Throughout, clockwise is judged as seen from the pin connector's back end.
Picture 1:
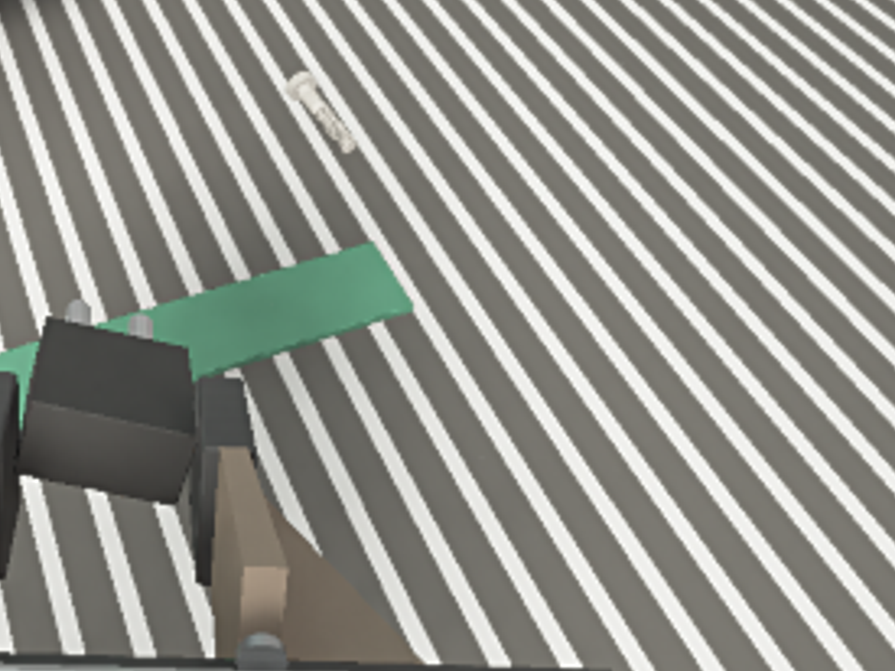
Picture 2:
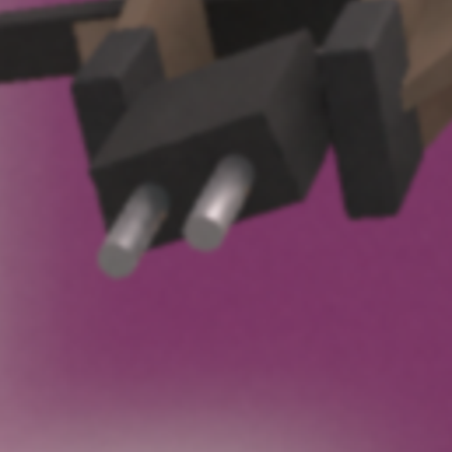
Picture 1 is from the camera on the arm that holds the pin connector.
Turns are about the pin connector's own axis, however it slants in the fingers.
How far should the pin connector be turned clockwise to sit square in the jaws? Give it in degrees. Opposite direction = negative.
-13.2
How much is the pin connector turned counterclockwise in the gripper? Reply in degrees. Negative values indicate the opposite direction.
-13.2
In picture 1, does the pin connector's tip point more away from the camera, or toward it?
away
